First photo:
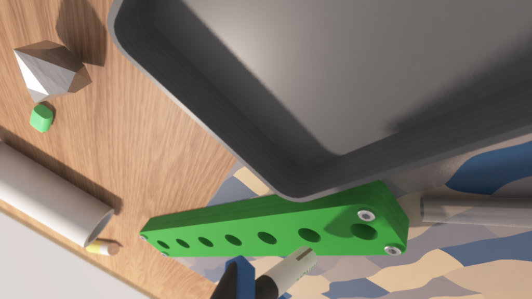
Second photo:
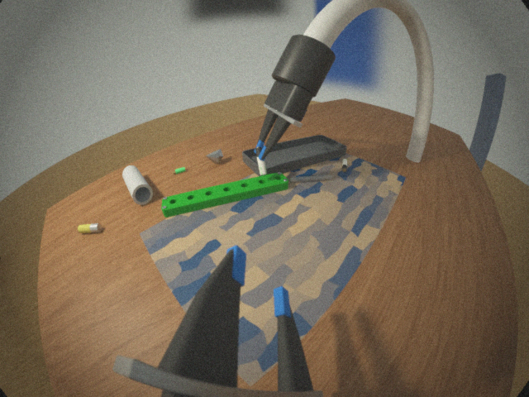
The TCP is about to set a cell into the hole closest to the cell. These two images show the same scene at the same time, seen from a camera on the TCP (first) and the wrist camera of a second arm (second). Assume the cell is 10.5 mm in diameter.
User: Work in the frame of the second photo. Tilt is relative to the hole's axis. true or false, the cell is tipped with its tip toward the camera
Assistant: true

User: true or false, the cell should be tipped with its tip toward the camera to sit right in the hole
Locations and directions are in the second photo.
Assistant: false

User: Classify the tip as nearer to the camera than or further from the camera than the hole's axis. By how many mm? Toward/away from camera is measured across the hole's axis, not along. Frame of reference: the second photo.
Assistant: Further, 1.7 mm

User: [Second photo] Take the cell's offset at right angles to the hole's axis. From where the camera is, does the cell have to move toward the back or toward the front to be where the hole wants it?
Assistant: front

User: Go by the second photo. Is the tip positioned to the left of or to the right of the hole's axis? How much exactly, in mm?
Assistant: Right, 3.3 mm

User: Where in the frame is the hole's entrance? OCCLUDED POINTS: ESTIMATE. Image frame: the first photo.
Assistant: [309, 235]

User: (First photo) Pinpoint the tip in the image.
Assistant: [307, 256]

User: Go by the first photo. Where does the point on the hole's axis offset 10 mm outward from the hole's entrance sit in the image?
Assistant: [303, 253]

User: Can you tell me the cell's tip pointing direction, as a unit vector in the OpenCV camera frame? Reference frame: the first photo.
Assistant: [0.64, -0.18, 0.75]

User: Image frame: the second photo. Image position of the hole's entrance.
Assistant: [261, 181]

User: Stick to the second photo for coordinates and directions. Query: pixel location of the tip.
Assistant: [263, 174]

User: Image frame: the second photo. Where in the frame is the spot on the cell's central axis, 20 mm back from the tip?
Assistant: [261, 162]

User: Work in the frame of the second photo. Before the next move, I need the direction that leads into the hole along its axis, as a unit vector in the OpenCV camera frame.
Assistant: [0.03, 0.81, 0.59]

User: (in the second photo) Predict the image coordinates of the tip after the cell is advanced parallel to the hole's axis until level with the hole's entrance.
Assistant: [263, 180]

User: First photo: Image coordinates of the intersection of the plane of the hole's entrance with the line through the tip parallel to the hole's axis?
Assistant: [314, 234]

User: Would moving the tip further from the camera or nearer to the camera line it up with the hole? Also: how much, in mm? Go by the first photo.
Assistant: Further, 2.9 mm

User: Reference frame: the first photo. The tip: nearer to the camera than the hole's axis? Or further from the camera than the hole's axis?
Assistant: Nearer
